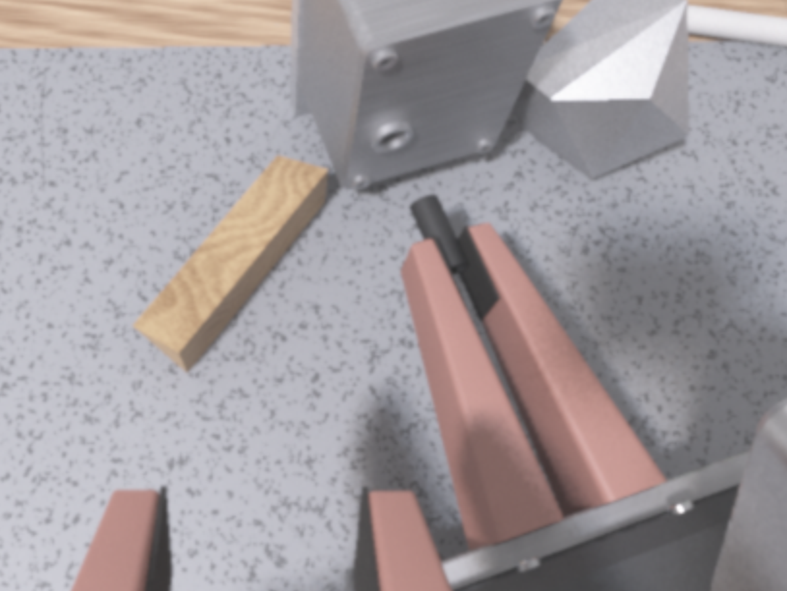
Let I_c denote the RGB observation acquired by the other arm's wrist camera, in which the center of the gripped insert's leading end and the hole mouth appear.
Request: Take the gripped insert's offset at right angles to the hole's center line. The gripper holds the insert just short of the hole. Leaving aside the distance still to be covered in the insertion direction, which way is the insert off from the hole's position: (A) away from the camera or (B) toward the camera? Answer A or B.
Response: A
